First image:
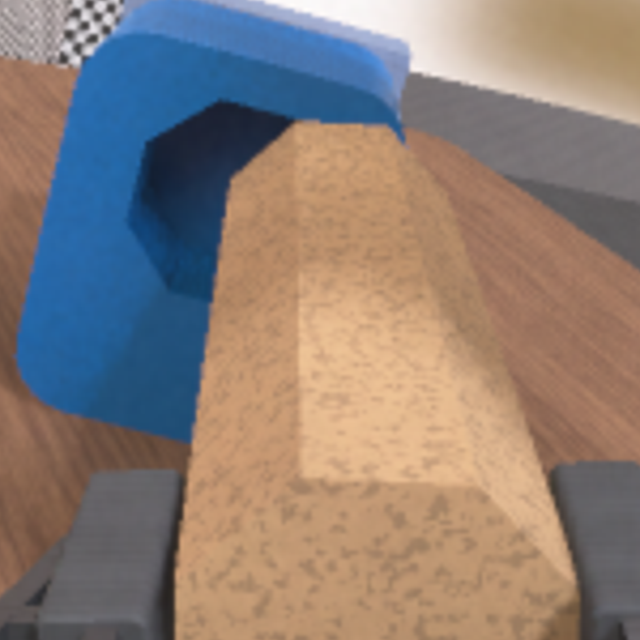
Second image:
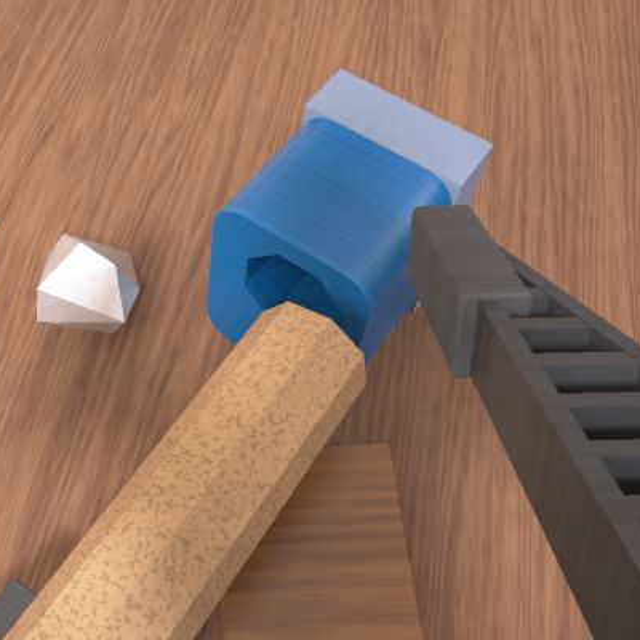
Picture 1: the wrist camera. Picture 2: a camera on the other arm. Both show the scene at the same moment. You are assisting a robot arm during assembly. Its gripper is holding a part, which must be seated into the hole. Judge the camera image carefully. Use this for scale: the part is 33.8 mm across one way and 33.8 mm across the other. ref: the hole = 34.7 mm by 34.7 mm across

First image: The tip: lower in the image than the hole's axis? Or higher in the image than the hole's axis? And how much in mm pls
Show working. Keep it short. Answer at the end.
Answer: Tip at x=335, y=227, hole at x=236, y=208
Gap along the axis ≈ 13.3 mm
Pushed straight in, it lands at x=335, y=206
Its miss has a component of 0.1 px up in the image
Scale that way ≈ 5.77 px/mm
Offset = 0.1 / 5.77 = 0.0 mm
Answer: 0.0 mm
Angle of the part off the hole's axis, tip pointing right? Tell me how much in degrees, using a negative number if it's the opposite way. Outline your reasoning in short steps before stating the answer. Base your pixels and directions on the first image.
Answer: Tip at x=335, y=227
50 mm back along its center line: x=345, y=338
If it were straight, that would be at x=336, y=328
The difference has a component of 8.8 px right
At about 7.82 px/mm, that's 8.8 / 7.82 = 1.1 mm
Its rear end leans asin(1.1 / 50) = 1° that way, so its tip points left
Answer: -1
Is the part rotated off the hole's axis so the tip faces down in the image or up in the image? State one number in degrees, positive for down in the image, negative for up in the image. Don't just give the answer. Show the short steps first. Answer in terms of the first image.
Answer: Tip at x=335, y=227
50 mm back along its center line: x=345, y=338
If it were straight, that would be at x=336, y=328
The difference has a component of 9.7 px down in the image
At about 7.36 px/mm, that's 9.7 / 7.36 = 1.3 mm
Its rear end leans asin(1.3 / 50) = 1° that way, so its tip points up in the image
Answer: -1
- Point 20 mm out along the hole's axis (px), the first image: x=228, y=240
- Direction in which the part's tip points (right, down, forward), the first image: [-0.05, -0.48, 0.87]
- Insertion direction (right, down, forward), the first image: [-0.03, -0.46, 0.89]
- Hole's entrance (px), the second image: x=291, y=299
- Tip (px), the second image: x=313, y=347
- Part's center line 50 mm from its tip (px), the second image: x=217, y=478
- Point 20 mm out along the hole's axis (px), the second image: x=255, y=343
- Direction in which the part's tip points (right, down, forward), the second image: [0.57, -0.65, 0.50]
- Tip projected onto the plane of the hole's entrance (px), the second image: x=337, y=317
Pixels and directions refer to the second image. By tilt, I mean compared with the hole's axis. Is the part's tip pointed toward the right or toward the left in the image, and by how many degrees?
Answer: Toward the left, 2°
